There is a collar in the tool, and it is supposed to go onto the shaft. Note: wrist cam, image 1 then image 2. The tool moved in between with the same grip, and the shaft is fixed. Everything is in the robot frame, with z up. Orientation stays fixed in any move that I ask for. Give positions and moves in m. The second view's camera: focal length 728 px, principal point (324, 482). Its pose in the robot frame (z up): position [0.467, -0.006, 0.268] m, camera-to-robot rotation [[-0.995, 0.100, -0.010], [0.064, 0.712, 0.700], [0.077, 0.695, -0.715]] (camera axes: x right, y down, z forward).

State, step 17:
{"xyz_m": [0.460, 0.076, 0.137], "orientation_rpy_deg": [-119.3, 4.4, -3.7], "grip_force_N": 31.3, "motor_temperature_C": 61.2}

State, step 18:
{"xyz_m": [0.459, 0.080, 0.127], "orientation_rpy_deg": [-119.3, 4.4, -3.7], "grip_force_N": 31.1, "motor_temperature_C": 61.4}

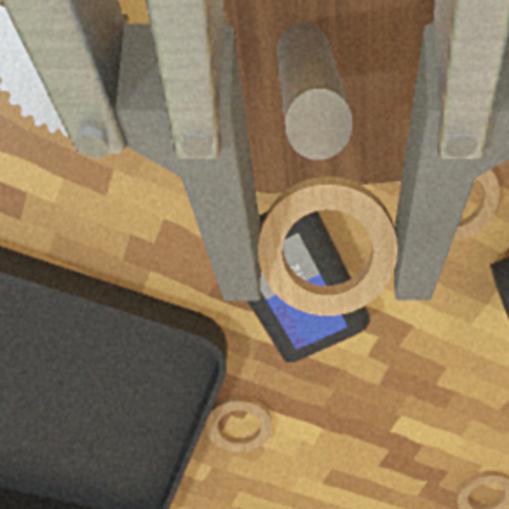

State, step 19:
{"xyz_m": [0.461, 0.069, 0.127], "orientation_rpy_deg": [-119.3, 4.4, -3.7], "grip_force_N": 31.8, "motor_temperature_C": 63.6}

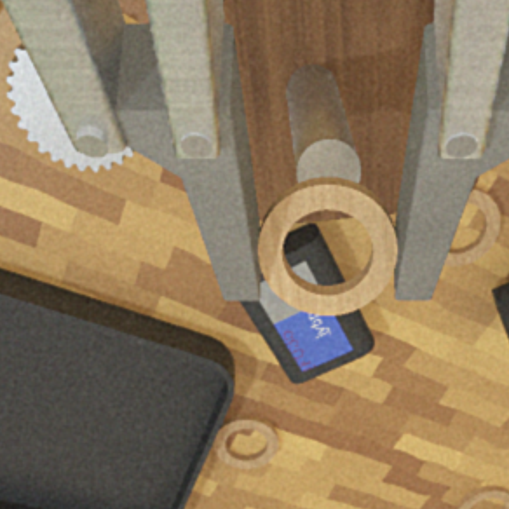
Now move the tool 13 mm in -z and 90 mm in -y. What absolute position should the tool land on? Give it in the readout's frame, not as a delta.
[0.461, -0.021, 0.114]
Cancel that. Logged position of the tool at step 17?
[0.460, 0.076, 0.137]
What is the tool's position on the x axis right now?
0.461
